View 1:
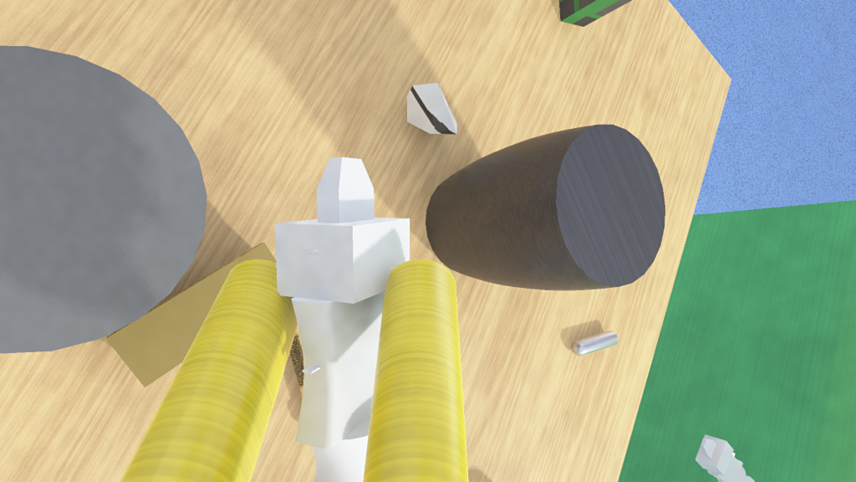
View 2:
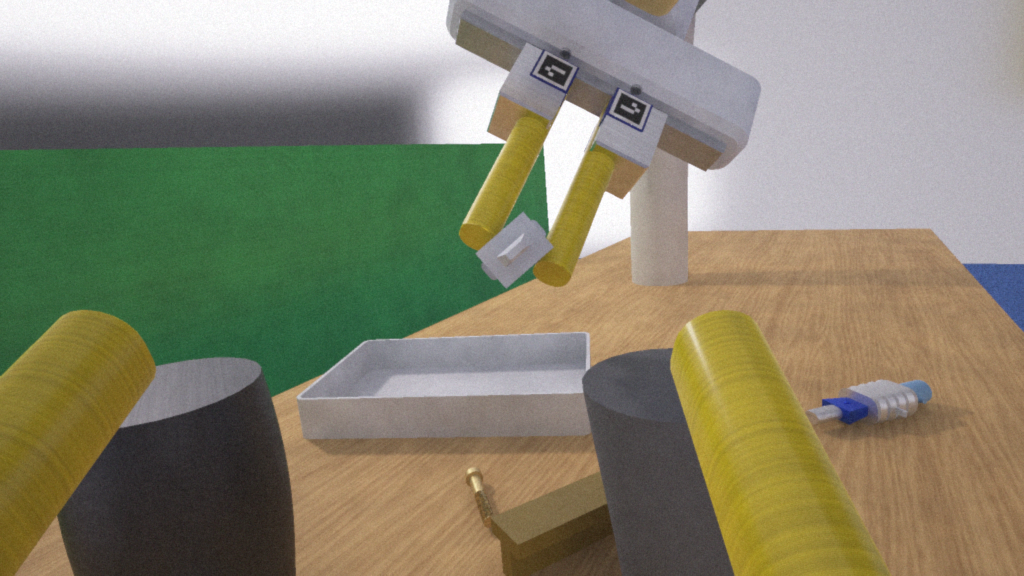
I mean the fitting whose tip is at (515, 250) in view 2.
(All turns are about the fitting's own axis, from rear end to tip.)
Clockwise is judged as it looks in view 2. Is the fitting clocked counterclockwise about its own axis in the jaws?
no
